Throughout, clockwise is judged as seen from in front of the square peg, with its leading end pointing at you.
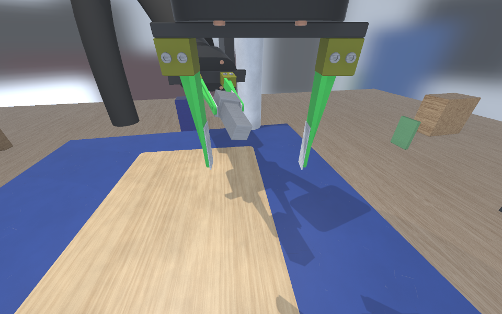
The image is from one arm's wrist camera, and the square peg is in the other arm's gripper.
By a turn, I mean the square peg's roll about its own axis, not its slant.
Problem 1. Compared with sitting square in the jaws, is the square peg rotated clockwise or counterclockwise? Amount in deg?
clockwise, 13 degrees
